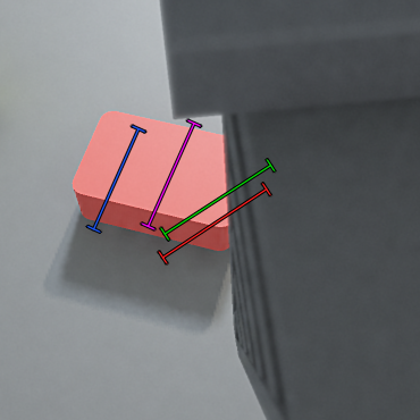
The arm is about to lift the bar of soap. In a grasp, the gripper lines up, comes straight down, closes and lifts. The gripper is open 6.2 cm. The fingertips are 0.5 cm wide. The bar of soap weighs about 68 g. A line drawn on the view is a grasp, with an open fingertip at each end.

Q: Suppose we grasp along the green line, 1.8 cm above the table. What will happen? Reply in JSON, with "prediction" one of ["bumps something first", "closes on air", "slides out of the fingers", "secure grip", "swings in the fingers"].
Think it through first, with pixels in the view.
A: Open fingertips: [164, 233] and [270, 165]
Way in: clear.
The fingers overlap it by 0.4 cm from their tips.
They meet a corner or a slope.
That's too steep for friction to hold.
Answer: {"prediction": "slides out of the fingers"}
